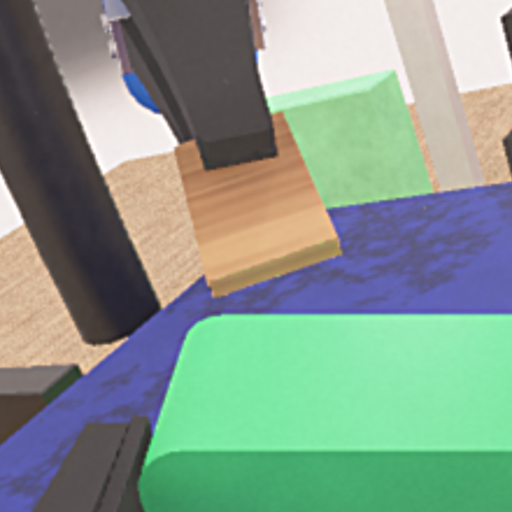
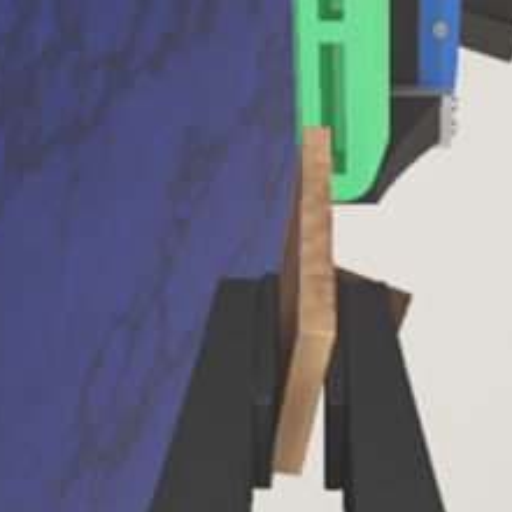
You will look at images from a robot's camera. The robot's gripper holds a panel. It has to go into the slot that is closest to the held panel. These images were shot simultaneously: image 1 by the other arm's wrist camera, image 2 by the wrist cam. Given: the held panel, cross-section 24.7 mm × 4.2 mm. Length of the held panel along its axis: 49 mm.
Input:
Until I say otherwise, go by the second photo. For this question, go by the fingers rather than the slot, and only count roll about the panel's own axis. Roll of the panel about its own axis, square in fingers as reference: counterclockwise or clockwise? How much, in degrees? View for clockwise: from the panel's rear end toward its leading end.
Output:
Clockwise, 8 deg

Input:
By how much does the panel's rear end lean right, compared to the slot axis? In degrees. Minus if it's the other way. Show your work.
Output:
Leading end at [304, 190]
30 mm back along its center line: [301, 308]
If it were straight, that would be at [267, 252]
The difference has a component of 32.1 px right
At about 7.21 px/mm, that's 32.1 / 7.21 = 4.5 mm
Its rear end leans asin(4.5 / 30) = 9° that way, so its leading end points left
Final answer: 9

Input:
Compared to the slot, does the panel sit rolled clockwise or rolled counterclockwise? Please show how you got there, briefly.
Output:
Across its leading end, its midline runs from [291, 189] to [317, 192]
Matched to the slot, that would run from [291, 191] to [317, 190]
So it's rolled about 13° clockwise
Final answer: Clockwise

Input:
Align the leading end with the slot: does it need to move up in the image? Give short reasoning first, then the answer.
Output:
Leading end at [304, 190], slot at [332, 110]
Gap along the axis ≈ 29.0 mm
Pushed straight in, it lands at [329, 149]
Its miss has a component of 38.7 px down in the image
Scale that way ≈ 5.12 px/mm
Offset = 38.7 / 5.12 = 7.6 mm
Final answer: Yes

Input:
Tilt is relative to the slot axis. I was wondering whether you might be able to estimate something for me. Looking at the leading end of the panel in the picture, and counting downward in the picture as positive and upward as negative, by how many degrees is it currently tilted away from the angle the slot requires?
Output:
-16°

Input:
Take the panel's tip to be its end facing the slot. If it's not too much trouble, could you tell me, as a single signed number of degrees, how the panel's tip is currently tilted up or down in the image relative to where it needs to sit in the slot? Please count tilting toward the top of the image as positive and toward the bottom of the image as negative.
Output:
+16°
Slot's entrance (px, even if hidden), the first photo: [304, 354]
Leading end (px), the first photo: [275, 268]
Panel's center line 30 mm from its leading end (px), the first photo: [246, 181]
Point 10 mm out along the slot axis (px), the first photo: [309, 320]
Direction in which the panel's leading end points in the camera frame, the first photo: [0.29, 0.64, -0.71]
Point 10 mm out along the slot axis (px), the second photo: [324, 121]
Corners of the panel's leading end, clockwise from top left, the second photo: [303, 123], [330, 127], [304, 252], [280, 249]
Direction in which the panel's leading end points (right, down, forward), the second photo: [0.01, -0.56, 0.83]
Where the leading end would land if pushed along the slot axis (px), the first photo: [256, 358]
